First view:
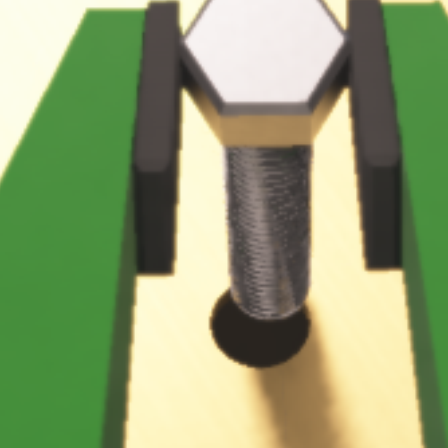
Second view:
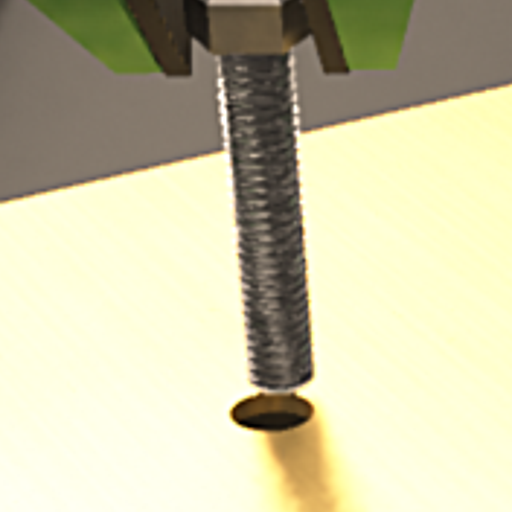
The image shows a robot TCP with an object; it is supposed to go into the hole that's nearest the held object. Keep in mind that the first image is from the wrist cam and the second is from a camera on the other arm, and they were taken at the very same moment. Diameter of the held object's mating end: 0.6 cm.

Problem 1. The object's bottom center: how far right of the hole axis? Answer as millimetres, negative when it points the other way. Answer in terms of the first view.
0.8
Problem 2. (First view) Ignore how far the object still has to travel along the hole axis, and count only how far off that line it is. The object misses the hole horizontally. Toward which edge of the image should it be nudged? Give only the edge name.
left
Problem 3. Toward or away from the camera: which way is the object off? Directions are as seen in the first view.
Away from the camera
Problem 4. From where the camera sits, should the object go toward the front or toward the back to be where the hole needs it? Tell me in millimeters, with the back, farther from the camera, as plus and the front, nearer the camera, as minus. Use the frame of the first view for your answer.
-2.0 mm
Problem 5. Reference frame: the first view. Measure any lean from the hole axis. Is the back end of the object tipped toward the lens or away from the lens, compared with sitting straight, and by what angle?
Toward the lens, 4°
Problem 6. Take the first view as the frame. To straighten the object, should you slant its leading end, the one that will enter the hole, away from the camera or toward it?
toward
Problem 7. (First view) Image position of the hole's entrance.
[260, 322]
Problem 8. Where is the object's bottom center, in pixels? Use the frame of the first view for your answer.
[270, 283]
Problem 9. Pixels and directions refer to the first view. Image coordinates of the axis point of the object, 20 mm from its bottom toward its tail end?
[267, 159]
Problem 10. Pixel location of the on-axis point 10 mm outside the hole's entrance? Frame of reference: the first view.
[257, 255]
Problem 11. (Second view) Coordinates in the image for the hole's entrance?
[271, 411]
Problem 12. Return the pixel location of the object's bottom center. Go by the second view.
[281, 378]
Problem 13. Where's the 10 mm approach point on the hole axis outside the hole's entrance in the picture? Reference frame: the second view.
[263, 302]
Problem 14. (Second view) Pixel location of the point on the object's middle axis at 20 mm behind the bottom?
[263, 161]
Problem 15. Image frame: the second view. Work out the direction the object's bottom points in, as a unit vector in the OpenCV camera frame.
[0.02, 0.80, 0.61]
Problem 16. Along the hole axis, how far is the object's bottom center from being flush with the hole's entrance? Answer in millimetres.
2.0 mm
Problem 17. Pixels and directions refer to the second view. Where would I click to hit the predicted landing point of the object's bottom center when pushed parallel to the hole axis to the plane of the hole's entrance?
[282, 399]
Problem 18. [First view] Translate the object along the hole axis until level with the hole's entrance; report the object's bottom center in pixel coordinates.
[270, 296]
